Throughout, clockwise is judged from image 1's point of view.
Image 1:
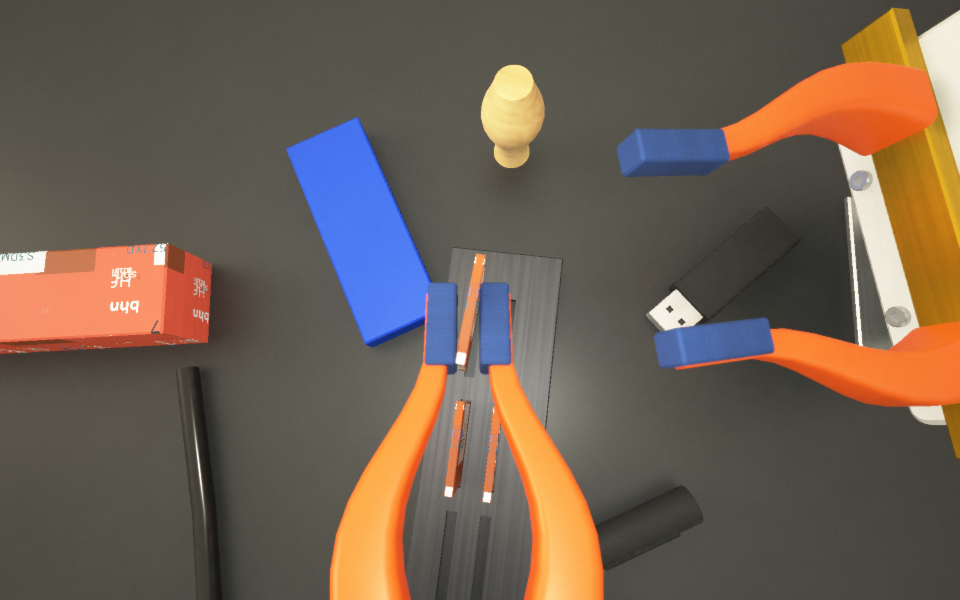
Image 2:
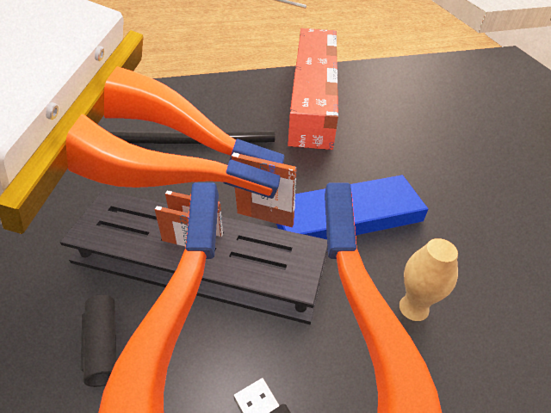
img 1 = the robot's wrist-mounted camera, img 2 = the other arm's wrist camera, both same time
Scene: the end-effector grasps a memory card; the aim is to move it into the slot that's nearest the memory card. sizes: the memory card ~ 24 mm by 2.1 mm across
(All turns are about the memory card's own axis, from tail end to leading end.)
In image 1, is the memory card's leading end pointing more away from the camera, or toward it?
away
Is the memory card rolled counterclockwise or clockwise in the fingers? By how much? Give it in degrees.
clockwise, 11°
